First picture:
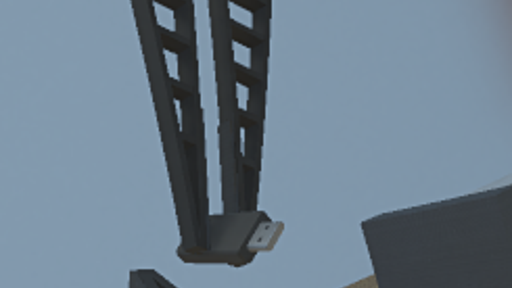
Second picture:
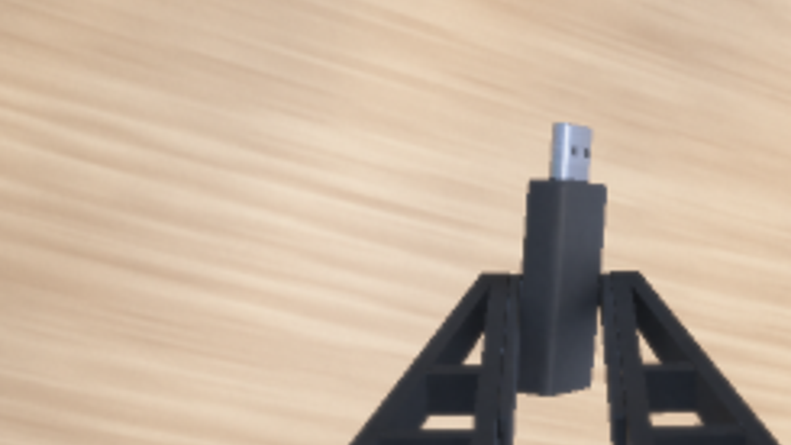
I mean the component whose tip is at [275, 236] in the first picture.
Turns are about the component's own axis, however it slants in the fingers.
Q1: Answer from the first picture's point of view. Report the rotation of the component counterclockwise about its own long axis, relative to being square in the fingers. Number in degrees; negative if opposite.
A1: -26

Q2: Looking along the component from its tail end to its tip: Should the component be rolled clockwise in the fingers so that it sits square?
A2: yes

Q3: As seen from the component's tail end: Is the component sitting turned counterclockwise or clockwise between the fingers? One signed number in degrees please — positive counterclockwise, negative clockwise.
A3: 26

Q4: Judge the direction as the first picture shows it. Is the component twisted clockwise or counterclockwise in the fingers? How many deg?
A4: clockwise, 26°
